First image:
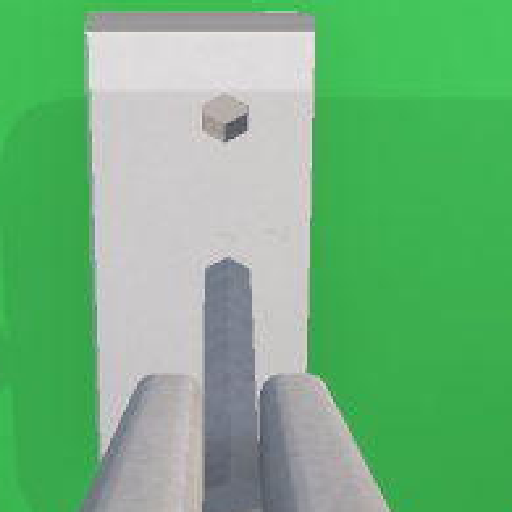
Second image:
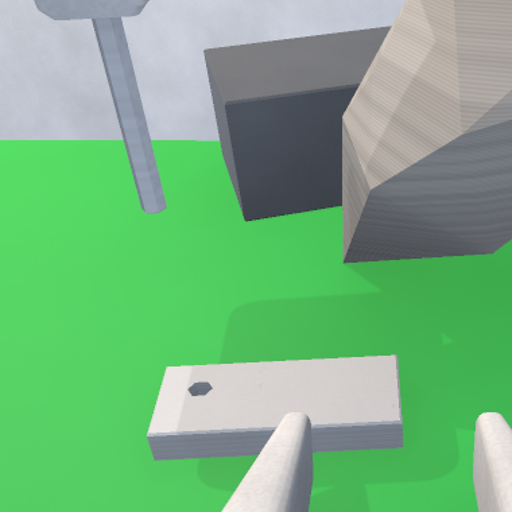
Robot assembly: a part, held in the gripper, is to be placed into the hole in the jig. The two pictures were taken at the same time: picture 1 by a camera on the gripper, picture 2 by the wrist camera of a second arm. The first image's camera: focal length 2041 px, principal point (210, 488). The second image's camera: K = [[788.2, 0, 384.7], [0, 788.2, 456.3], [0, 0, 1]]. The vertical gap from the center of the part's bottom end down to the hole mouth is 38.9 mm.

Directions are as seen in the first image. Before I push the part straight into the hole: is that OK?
Yes. It's lined up and straight, so slide it straight in.
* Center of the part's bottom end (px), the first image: (227, 280)
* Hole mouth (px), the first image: (224, 117)
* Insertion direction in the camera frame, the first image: [0.00, -0.50, 0.87]
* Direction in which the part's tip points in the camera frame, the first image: [0.00, -0.50, 0.87]
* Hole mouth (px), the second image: (200, 388)
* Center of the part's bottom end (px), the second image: (154, 209)
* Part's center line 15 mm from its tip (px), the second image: (131, 119)
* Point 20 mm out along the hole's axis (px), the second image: (178, 304)
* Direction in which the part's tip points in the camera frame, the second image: [0.04, 0.73, 0.68]
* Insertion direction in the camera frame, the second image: [0.04, 0.73, 0.68]
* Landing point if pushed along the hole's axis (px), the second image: (200, 388)
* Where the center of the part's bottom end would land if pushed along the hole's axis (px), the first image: (224, 117)
